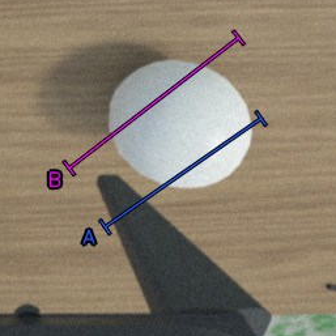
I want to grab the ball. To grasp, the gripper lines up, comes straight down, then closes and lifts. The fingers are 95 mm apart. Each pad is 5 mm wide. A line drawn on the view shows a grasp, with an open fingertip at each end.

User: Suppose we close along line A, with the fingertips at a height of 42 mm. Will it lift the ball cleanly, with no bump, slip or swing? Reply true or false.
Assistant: false
